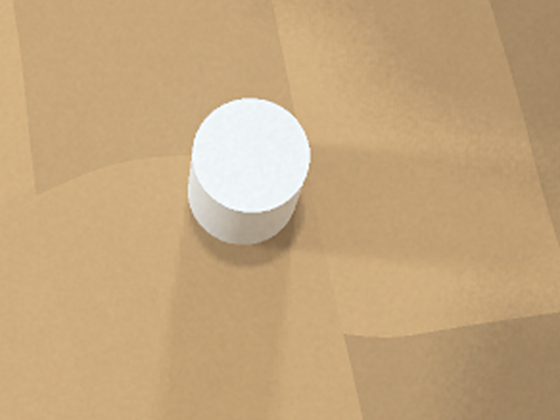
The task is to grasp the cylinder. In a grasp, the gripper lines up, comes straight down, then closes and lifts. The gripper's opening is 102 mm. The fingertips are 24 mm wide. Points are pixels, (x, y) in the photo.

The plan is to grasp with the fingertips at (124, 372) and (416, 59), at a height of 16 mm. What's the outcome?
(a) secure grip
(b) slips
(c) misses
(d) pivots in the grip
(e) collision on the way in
a
